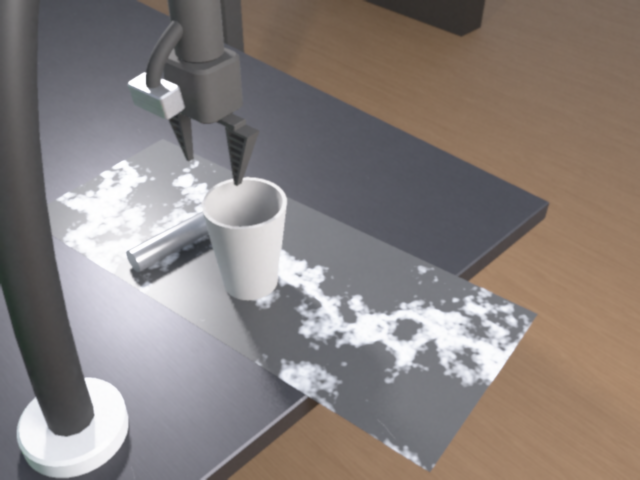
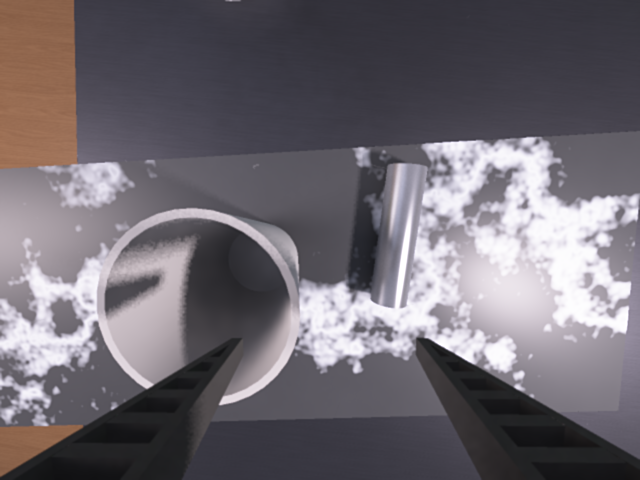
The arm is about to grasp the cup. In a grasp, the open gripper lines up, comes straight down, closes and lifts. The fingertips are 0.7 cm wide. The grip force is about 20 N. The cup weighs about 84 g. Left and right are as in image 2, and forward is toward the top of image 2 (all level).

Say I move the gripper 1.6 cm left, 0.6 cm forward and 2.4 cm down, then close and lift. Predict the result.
It's held firmly, and lifts cleanly.
